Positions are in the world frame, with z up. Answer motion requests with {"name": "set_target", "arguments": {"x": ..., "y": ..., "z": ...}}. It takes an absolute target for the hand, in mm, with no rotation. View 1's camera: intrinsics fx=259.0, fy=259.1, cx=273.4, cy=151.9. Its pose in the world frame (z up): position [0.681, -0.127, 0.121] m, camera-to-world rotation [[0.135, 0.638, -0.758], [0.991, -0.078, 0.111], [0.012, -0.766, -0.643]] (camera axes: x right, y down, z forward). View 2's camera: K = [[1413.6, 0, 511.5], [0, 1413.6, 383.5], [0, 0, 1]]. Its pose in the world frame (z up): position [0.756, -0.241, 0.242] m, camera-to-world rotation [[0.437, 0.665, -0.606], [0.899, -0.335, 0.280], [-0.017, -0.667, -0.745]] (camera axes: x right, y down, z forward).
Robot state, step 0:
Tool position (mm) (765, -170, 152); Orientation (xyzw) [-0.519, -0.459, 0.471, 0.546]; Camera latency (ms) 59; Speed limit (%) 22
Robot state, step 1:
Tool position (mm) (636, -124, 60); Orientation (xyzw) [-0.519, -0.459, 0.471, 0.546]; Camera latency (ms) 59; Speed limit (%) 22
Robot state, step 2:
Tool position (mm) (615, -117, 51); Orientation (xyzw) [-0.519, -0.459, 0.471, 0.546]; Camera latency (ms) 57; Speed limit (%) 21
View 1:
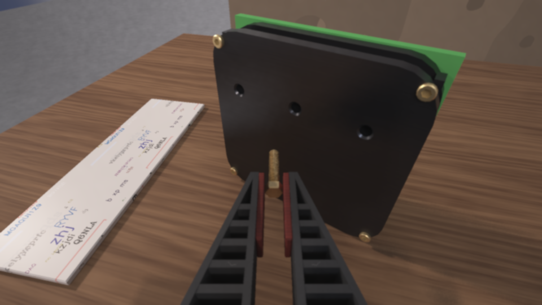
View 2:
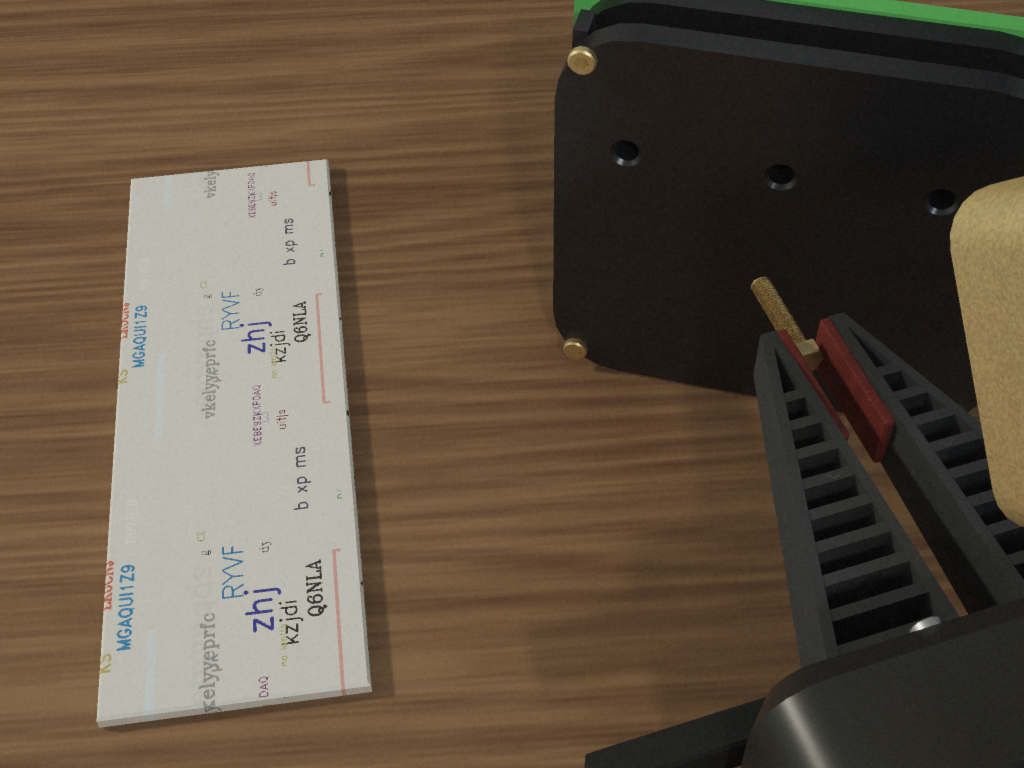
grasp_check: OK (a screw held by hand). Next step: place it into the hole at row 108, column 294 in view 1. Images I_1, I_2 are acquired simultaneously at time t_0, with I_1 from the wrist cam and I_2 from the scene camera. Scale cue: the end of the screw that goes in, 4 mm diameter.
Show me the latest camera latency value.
57 ms

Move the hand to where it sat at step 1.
{"name": "set_target", "arguments": {"x": 636, "y": -124, "z": 60}}

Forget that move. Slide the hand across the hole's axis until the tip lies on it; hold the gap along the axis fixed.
{"name": "set_target", "arguments": {"x": 615, "y": -117, "z": 65}}
